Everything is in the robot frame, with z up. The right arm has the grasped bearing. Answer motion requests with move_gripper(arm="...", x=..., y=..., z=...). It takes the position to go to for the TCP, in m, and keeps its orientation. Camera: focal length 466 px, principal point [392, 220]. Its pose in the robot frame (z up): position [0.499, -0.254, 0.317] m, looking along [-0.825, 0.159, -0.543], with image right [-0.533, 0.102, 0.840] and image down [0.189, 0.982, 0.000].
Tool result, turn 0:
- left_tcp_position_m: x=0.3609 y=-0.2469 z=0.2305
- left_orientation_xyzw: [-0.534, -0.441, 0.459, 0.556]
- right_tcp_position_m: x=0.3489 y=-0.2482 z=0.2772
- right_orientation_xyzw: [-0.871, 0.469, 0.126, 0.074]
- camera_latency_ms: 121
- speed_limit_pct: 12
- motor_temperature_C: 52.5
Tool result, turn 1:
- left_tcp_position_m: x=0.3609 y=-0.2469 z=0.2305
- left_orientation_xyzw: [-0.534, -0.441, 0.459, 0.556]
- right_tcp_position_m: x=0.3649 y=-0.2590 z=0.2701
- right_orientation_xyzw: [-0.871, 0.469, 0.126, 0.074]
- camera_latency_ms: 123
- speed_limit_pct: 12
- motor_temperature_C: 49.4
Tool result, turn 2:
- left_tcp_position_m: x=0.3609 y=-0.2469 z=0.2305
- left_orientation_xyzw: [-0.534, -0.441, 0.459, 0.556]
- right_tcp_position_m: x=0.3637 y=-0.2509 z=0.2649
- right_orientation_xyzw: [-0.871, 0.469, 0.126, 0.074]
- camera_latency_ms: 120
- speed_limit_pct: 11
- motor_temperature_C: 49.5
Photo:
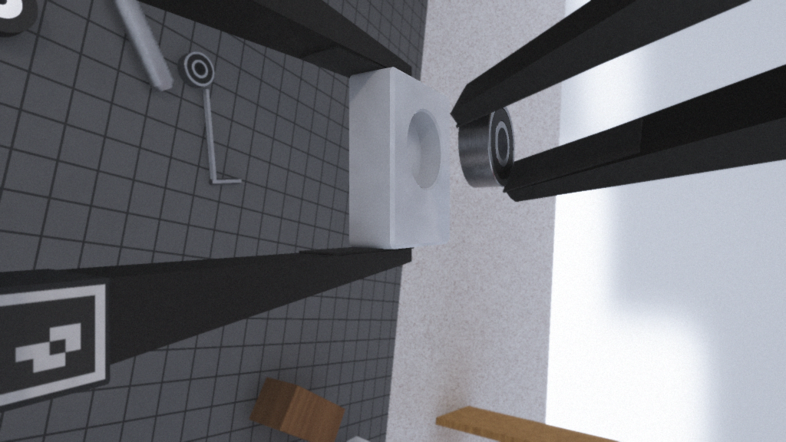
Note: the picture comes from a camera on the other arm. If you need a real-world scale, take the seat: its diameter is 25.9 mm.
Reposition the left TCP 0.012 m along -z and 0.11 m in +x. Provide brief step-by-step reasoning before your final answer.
Now at x=0.3609 y=-0.2469 z=0.2305
Move by x=0.1100 y=0.0000 z=-0.0120
x: 0.3609 + 0.1100 = 0.4709
y: -0.2469 + 0.0000 = -0.2469
z: 0.2305 - 0.0120 = 0.2185
=> move_gripper(arm="left", x=0.4709, y=-0.2469, z=0.2185)
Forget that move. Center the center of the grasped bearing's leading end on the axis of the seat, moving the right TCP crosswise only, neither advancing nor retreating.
move_gripper(arm="right", x=0.3567, y=-0.2509, z=0.2647)
